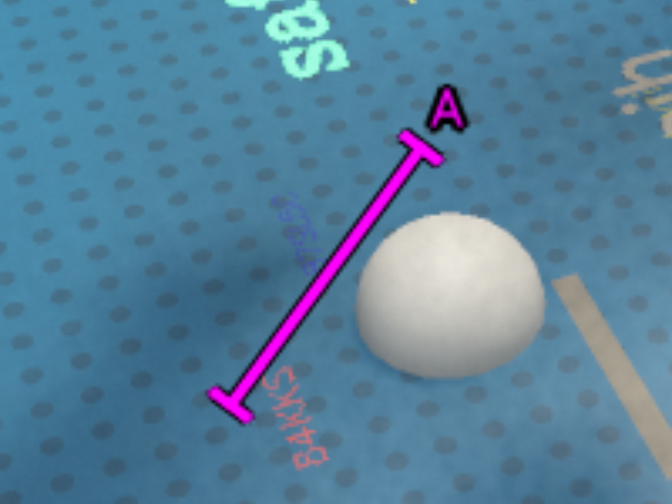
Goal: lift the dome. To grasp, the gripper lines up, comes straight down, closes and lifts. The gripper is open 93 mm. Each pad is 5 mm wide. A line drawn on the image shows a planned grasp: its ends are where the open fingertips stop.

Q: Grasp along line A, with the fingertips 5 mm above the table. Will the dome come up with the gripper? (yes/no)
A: no
